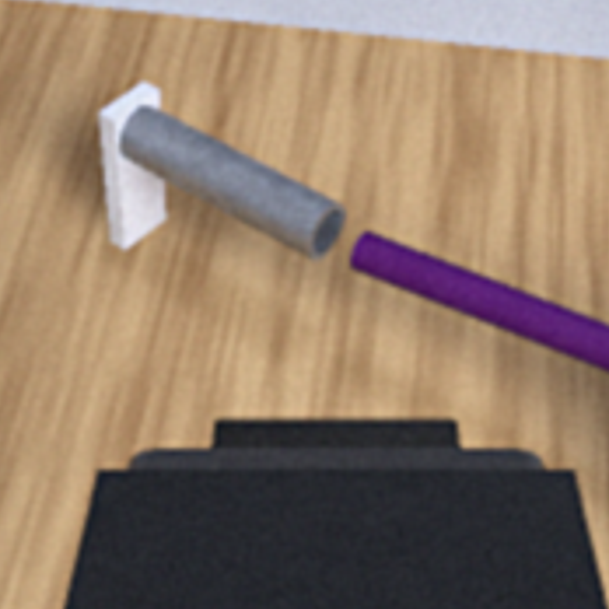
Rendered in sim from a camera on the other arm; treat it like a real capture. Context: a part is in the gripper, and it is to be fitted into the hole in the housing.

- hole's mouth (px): [327, 232]
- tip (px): [361, 250]
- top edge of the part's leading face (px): [369, 230]
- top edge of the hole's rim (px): [338, 210]
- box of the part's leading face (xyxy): [350, 230, 371, 270]
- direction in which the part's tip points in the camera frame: [-0.85, -0.39, 0.35]
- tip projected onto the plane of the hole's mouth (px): [329, 233]
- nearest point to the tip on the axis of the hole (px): [359, 249]
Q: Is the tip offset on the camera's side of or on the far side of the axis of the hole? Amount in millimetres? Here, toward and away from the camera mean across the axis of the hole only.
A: far side, 1 mm
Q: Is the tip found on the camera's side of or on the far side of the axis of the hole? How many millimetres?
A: far side, 1 mm
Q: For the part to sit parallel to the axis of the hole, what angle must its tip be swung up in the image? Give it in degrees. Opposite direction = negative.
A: 6
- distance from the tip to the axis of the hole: 1 mm
